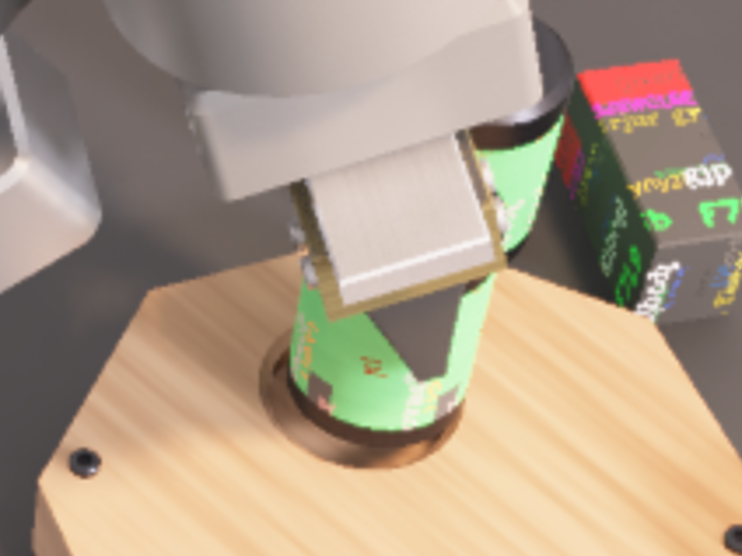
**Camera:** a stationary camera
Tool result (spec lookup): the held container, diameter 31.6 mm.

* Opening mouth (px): [361, 389]
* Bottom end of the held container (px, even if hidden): [373, 391]
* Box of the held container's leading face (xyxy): [296, 336, 450, 447]
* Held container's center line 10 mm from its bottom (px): [381, 352]
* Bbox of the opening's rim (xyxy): [270, 319, 453, 461]
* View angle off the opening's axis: 40°
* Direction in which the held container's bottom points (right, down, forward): [0.00, 0.65, 0.76]
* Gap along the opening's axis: 1.4 mm
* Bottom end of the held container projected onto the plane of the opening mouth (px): [372, 396]
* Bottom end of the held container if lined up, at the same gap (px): [362, 384]

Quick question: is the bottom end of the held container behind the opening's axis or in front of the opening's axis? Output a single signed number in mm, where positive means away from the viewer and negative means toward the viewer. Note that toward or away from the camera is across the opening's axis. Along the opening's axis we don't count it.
-1.0

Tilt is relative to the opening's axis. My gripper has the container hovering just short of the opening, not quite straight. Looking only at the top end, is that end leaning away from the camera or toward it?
Away from the camera.

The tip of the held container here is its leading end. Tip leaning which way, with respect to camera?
Toward the camera.

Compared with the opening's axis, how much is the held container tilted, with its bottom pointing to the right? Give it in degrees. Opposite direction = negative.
1
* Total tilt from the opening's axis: 5°
